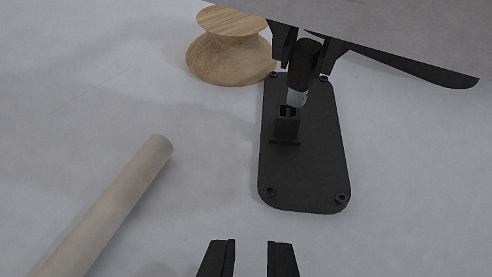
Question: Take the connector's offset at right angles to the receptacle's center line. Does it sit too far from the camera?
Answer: Yes.
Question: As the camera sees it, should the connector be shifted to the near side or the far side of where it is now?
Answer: the near side
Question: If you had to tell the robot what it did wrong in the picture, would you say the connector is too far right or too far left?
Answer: I'd say it's too far right.
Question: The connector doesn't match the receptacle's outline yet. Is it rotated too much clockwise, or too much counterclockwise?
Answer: It's rotated too much clockwise.
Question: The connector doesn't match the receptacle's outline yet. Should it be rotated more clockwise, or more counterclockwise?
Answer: It should be rotated more counterclockwise.
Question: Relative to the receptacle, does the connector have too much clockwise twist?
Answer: Yes.
